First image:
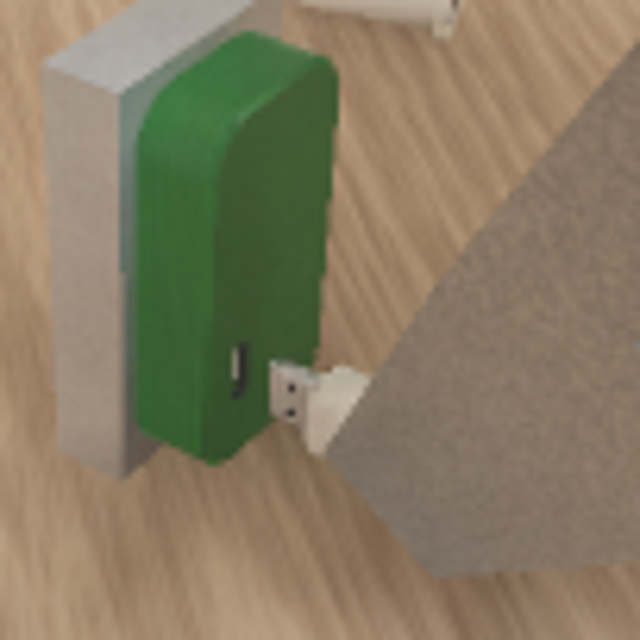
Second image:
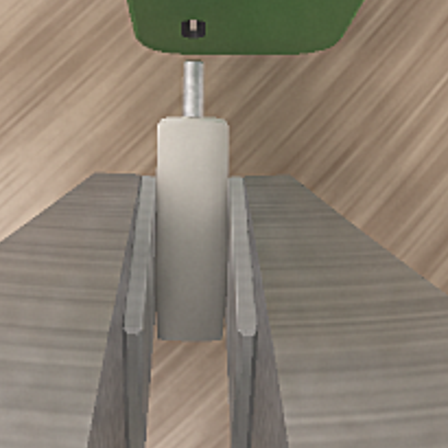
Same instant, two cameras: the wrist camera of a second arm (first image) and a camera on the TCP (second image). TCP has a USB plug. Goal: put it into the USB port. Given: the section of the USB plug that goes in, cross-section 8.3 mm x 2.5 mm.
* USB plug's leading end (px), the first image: [274, 384]
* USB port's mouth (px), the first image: [241, 370]
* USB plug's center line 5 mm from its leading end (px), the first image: [308, 400]
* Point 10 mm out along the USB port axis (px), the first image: [310, 402]
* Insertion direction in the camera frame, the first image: [-0.81, -0.40, 0.43]
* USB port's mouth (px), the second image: [193, 29]
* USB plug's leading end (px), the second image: [194, 67]
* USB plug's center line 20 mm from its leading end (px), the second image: [191, 232]
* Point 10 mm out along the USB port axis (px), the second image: [191, 110]
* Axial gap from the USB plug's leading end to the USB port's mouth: 5 mm
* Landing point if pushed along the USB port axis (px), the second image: [194, 29]
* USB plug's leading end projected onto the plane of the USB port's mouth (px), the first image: [241, 370]
